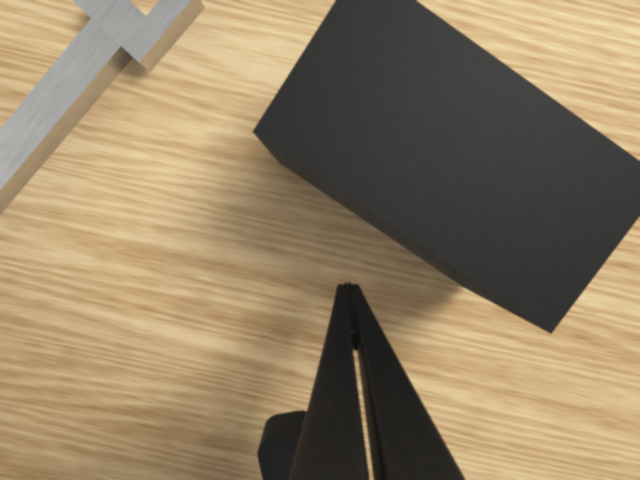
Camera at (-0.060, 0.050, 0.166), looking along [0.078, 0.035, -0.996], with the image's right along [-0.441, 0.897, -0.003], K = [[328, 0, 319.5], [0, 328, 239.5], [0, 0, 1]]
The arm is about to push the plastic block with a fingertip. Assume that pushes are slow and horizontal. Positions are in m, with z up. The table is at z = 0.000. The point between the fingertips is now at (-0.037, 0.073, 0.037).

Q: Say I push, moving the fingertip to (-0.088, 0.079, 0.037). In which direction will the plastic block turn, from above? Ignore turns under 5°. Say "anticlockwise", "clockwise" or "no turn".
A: no turn

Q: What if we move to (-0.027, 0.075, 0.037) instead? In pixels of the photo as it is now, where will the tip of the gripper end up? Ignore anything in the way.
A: (339, 313)

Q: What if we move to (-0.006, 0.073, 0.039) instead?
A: (313, 359)

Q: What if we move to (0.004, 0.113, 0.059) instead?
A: (401, 457)

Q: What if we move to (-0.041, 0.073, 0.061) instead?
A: (358, 296)

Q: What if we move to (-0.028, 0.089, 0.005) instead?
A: (362, 304)

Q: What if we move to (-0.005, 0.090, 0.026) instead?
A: (348, 364)

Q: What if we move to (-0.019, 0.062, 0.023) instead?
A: (304, 305)
